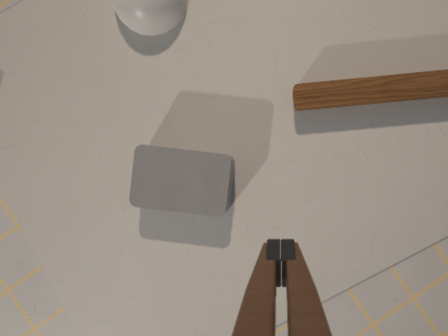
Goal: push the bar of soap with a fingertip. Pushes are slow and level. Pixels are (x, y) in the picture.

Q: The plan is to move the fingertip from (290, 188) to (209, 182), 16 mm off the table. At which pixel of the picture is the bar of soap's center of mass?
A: (183, 179)

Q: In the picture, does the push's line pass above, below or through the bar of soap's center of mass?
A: Through it

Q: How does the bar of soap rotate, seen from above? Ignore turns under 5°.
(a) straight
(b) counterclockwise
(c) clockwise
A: a
